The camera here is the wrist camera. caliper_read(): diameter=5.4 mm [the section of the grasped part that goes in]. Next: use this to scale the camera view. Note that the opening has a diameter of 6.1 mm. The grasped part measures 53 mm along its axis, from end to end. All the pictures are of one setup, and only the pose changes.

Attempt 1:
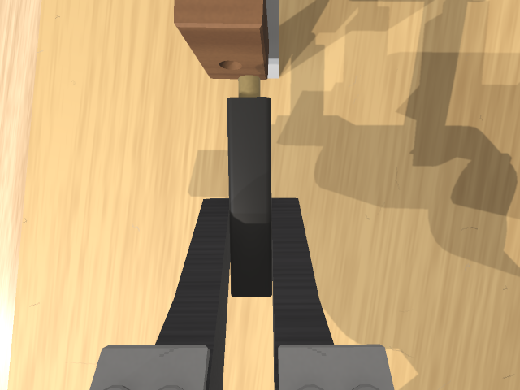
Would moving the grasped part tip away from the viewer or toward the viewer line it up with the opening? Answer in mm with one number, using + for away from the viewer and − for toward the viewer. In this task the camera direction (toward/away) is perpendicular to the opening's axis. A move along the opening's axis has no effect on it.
8

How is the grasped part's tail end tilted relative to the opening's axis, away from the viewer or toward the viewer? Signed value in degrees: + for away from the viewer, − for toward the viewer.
2

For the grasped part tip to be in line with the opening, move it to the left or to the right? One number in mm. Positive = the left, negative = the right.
5

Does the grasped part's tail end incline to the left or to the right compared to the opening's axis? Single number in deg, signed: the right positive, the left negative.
3

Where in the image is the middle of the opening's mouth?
(230, 65)

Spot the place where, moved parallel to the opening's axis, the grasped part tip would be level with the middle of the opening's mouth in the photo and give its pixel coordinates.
(250, 53)

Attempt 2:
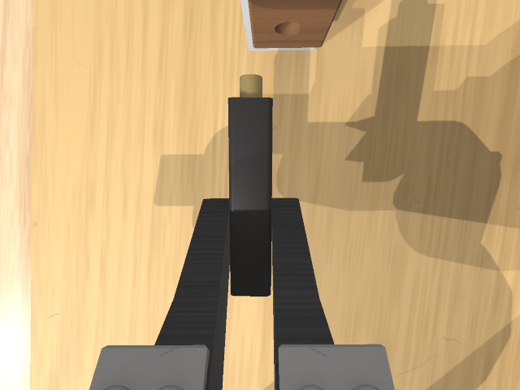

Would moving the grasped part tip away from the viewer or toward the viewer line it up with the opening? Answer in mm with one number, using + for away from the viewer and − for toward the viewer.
-3

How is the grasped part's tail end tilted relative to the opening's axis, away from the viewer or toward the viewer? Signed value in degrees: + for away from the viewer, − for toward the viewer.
3

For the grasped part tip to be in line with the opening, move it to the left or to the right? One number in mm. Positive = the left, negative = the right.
-9

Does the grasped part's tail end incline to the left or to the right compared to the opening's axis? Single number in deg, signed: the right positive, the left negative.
-1

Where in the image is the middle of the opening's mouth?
(288, 28)

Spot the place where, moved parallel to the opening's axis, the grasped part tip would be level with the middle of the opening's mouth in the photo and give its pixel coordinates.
(250, 35)

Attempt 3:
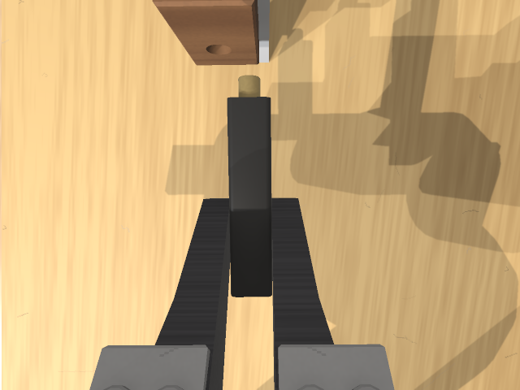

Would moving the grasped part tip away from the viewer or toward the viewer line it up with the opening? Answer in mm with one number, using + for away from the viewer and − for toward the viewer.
1

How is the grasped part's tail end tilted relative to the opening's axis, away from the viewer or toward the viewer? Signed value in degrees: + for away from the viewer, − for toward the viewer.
0

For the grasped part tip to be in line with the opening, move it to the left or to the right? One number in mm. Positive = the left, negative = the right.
7

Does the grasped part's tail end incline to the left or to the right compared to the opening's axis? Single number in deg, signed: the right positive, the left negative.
0

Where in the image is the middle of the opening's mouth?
(218, 49)

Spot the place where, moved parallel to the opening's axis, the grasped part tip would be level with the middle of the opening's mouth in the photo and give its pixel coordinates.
(248, 48)

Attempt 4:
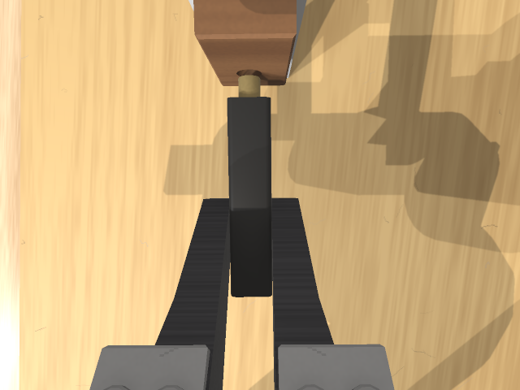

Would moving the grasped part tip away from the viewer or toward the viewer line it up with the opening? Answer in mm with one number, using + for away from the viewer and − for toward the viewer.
0

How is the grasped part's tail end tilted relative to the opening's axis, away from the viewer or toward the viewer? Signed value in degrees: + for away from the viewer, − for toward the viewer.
0

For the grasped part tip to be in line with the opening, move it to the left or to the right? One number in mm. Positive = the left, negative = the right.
0

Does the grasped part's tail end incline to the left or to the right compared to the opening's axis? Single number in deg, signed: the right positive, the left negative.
0

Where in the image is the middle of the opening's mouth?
(249, 73)

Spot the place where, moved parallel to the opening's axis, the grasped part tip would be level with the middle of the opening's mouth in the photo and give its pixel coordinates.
(249, 73)

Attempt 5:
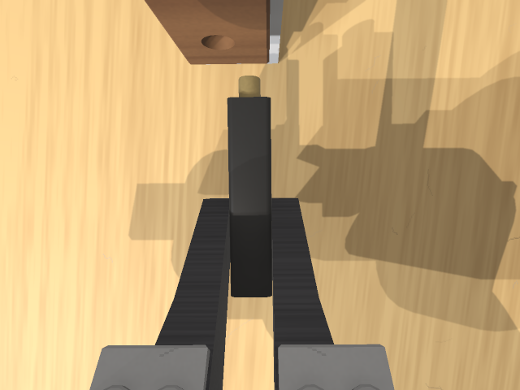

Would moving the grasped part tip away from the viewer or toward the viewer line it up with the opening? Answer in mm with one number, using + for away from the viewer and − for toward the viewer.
-17

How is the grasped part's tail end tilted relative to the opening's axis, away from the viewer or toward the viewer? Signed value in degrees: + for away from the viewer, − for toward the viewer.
0

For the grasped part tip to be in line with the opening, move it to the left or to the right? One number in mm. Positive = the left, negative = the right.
6

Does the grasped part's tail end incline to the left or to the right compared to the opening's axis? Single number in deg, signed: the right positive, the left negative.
0

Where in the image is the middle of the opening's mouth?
(218, 42)

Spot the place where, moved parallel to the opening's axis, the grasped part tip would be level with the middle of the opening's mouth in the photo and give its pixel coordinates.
(249, 74)

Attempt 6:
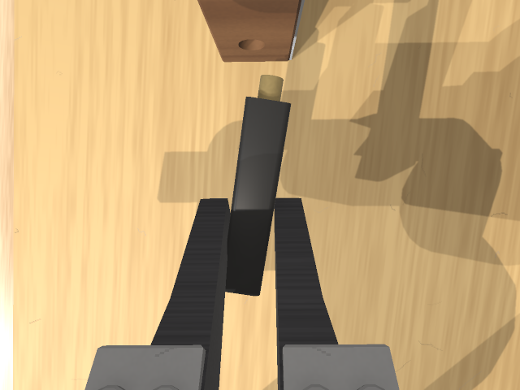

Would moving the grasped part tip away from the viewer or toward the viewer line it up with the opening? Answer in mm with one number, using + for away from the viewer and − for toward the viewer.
0

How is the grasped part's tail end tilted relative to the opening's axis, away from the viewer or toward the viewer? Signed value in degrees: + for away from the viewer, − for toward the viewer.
7

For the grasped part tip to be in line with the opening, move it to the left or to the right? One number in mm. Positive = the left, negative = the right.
5

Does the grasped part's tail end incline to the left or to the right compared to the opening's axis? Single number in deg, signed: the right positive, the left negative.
-9

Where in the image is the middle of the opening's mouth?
(251, 45)

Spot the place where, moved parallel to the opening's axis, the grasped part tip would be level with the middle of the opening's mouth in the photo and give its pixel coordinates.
(271, 44)

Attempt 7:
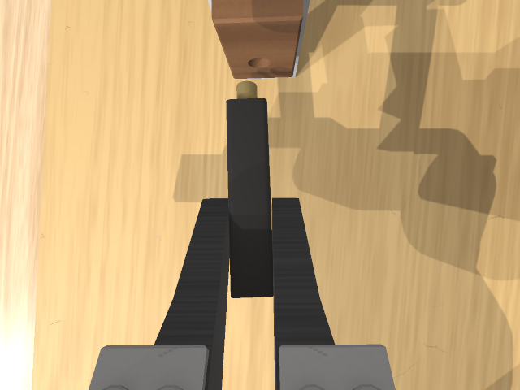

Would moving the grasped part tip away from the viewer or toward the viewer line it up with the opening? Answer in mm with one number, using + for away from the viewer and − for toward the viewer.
0

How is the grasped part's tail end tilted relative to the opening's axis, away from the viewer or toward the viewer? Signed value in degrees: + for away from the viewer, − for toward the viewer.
-7

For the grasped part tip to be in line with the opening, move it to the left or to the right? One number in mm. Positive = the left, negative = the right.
-3

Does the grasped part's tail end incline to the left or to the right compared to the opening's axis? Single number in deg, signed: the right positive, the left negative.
1

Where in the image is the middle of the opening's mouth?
(259, 63)

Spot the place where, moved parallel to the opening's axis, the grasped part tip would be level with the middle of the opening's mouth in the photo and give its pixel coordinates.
(246, 63)

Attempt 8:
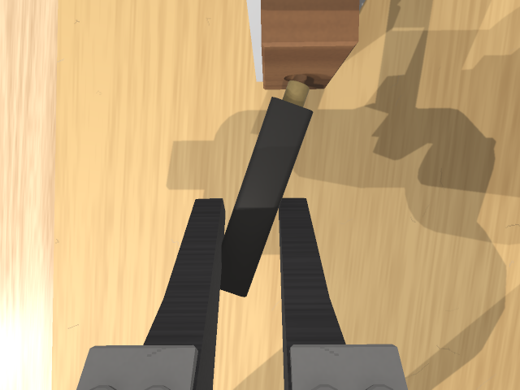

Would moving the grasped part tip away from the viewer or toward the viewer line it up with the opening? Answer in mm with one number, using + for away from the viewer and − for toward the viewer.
3

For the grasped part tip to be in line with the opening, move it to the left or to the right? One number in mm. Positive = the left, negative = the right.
1

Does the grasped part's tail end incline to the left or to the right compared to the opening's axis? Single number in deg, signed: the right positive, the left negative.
-20

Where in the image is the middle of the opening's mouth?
(296, 78)

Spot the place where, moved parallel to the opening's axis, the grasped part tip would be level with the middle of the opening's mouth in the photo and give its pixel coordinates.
(299, 73)
